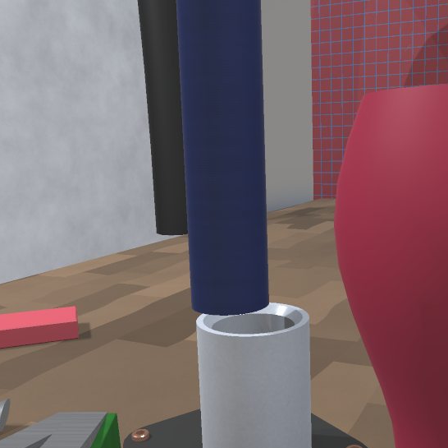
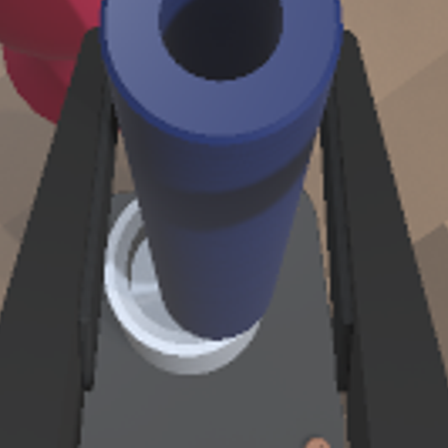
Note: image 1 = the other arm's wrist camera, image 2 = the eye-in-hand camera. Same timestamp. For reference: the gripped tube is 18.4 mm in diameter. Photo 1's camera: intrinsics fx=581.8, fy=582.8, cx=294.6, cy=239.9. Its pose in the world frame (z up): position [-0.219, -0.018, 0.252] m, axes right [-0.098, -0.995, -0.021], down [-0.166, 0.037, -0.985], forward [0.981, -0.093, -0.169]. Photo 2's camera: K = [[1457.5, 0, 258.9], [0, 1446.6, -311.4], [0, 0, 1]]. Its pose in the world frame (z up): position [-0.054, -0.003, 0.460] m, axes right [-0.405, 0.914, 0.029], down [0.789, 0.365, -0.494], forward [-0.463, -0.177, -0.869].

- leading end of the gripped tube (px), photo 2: (216, 277)
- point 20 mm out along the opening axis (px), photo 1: (250, 235)
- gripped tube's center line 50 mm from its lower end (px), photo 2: (217, 222)
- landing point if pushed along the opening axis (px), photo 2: (216, 280)
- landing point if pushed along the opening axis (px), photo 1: (231, 318)
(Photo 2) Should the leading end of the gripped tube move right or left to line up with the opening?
left
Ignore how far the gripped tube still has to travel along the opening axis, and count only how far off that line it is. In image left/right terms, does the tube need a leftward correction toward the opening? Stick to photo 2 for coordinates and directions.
Yes
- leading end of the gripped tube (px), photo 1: (230, 304)
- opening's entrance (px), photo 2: (188, 264)
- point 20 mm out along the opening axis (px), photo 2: (186, 244)
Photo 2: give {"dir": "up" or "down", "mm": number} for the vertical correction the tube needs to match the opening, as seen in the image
{"dir": "up", "mm": 2.4}
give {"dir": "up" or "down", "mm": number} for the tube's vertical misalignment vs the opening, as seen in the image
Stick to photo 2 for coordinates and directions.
{"dir": "down", "mm": 2.4}
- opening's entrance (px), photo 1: (253, 317)
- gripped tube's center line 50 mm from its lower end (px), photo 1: (222, 87)
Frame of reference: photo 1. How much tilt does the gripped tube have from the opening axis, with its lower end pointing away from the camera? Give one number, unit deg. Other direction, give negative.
0
